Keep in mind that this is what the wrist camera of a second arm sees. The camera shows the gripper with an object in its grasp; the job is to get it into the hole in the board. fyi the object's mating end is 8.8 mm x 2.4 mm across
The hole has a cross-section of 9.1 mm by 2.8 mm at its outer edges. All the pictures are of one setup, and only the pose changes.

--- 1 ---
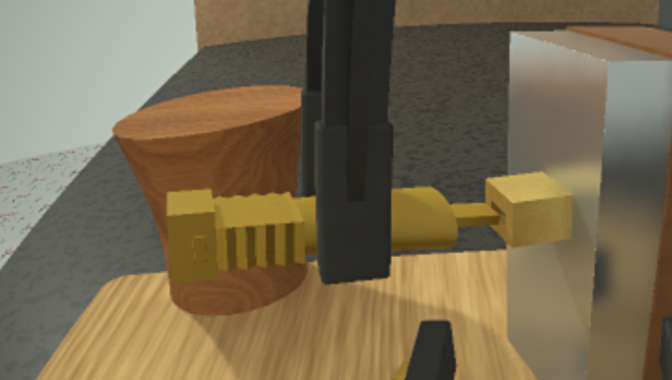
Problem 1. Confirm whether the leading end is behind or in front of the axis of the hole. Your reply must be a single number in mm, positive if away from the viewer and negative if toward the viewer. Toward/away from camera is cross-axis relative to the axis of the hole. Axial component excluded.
2.2

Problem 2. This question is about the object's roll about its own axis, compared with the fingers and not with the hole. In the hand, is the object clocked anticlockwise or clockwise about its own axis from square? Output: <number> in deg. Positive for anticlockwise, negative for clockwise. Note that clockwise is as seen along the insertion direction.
0

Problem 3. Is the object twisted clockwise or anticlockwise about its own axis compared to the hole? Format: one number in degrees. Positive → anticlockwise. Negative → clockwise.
0

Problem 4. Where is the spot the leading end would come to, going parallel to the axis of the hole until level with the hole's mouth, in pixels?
(495, 212)

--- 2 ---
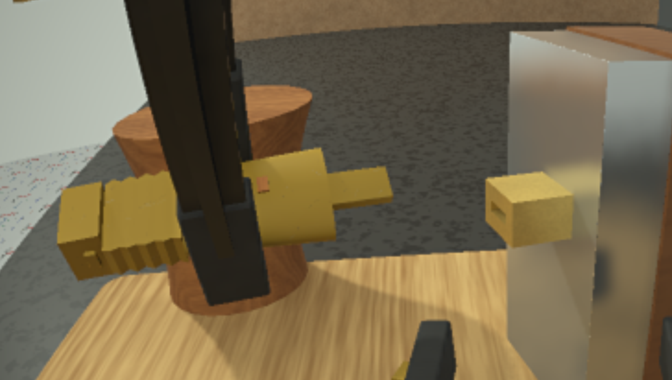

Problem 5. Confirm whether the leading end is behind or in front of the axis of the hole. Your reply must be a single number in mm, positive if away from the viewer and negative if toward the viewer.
1.4

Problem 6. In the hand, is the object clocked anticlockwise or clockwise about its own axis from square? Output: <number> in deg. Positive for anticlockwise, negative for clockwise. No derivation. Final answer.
0

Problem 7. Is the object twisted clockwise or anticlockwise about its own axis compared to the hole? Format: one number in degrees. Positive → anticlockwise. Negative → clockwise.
-32

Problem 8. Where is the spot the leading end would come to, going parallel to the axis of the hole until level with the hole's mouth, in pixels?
(490, 170)

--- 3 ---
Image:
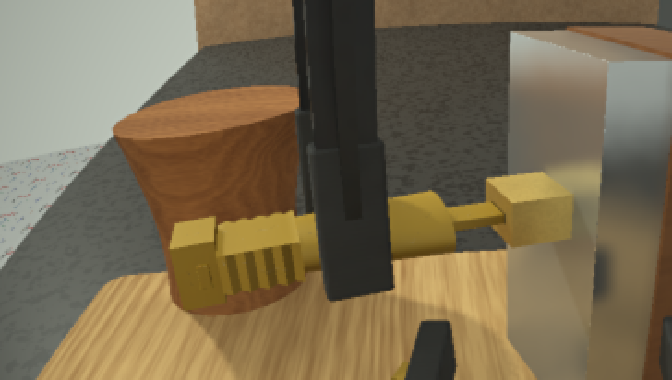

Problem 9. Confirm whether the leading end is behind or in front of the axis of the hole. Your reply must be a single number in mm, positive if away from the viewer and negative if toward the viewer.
0.0

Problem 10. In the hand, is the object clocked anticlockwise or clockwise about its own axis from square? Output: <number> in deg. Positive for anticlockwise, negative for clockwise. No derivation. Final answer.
0

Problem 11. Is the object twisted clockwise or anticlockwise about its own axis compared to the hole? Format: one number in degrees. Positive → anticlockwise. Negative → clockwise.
0

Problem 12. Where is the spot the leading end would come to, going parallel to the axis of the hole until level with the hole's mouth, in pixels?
(498, 212)

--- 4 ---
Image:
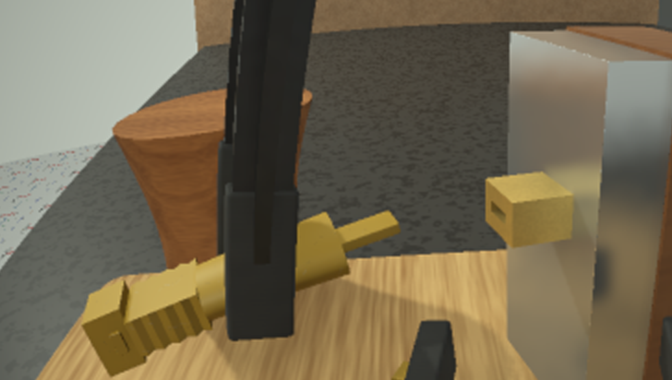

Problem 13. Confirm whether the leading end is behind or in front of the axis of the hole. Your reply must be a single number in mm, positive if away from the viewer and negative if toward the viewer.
3.2

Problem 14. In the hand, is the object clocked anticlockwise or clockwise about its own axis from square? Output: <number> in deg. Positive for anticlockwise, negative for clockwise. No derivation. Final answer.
1

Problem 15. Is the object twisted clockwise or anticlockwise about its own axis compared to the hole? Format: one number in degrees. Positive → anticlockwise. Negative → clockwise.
0

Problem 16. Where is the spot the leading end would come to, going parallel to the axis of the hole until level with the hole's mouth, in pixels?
(492, 206)
